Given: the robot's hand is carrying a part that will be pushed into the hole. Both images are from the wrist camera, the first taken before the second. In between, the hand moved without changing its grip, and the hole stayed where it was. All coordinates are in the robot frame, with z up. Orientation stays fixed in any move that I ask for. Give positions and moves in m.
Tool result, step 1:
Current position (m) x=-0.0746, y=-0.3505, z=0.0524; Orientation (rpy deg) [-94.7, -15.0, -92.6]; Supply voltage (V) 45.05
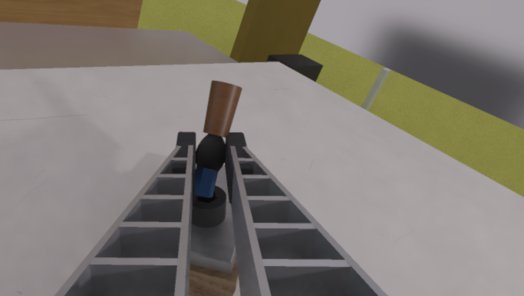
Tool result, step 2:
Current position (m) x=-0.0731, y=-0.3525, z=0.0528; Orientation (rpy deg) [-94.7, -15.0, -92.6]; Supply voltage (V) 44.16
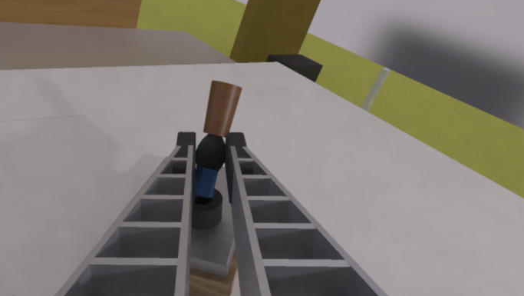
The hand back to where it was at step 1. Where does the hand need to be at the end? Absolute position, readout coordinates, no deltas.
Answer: x=-0.0746, y=-0.3505, z=0.0524
